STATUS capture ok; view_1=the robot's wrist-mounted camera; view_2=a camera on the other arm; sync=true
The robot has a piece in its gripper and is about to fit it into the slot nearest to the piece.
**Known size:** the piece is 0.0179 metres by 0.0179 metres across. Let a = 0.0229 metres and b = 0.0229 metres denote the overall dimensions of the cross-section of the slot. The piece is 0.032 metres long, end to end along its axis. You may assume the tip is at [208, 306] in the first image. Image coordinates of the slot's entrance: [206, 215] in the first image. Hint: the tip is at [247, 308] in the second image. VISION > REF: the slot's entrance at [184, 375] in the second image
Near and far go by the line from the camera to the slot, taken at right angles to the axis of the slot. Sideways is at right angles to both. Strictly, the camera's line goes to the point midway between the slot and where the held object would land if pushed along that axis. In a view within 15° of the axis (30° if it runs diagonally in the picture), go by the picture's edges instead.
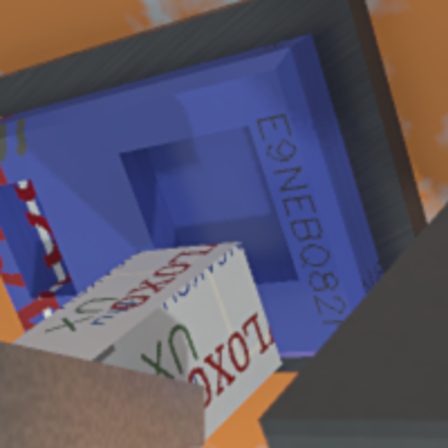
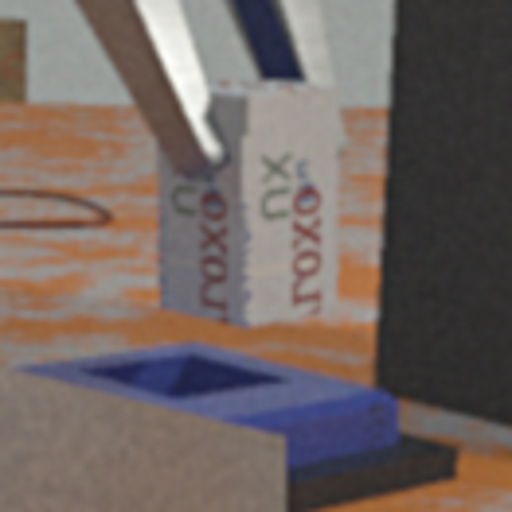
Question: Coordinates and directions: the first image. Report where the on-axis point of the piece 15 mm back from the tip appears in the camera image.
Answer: [142, 361]
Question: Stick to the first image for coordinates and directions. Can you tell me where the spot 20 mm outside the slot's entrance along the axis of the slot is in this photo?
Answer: [128, 277]
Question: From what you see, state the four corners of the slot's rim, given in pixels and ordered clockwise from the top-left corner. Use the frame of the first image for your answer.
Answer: [118, 153], [248, 125], [299, 280], [170, 292]
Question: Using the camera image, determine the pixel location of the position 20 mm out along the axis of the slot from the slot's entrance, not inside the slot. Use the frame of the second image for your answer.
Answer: [188, 242]
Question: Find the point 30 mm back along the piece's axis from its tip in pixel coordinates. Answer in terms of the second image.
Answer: [246, 99]
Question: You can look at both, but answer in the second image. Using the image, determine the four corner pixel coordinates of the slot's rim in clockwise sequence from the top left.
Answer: [75, 370], [191, 353], [294, 380], [175, 400]
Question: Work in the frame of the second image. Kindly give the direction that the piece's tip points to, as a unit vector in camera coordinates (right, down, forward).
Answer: [0.03, 0.97, 0.22]
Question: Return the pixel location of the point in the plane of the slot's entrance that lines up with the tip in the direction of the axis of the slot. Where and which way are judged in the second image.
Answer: [244, 384]
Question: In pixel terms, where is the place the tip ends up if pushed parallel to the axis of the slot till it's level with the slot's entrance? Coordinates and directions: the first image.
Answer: [247, 270]
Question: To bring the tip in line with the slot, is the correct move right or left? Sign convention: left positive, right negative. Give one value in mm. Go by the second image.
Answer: 8.8
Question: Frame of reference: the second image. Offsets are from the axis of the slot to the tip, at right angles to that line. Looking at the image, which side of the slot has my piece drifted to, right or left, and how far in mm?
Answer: Right, 8.8 mm
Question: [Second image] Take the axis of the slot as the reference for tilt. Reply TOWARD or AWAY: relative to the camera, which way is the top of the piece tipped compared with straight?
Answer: TOWARD
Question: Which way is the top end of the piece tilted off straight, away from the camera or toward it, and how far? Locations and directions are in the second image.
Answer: Toward the camera, 2 degrees
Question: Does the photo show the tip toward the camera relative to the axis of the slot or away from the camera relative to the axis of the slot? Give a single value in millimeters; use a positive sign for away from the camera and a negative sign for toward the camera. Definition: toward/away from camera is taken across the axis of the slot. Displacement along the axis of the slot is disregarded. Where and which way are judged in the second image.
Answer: -4.3
